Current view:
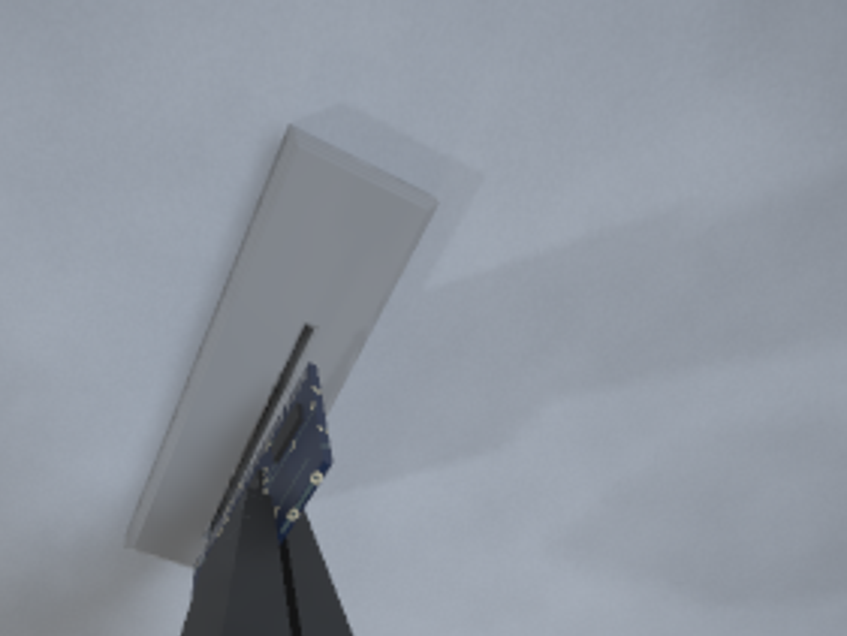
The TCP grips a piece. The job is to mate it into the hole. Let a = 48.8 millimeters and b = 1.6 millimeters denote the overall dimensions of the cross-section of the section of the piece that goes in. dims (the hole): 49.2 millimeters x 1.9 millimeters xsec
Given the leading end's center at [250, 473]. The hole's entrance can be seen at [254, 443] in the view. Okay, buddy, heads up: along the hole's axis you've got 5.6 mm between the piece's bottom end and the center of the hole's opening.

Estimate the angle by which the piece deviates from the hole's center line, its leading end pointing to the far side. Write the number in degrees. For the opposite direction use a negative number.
0
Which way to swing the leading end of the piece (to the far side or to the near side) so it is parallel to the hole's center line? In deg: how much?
0°
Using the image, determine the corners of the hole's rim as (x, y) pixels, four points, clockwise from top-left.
[304, 326], [314, 330], [212, 541], [204, 538]
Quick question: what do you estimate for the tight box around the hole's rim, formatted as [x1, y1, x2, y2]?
[204, 326, 314, 541]
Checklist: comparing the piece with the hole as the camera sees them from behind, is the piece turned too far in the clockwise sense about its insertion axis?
Yes
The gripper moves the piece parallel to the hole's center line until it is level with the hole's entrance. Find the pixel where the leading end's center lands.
[249, 459]
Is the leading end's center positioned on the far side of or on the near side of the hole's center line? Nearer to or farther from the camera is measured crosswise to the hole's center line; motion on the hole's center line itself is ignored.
Far side
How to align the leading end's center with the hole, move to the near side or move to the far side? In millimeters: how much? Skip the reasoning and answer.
Near side, 3.2 mm
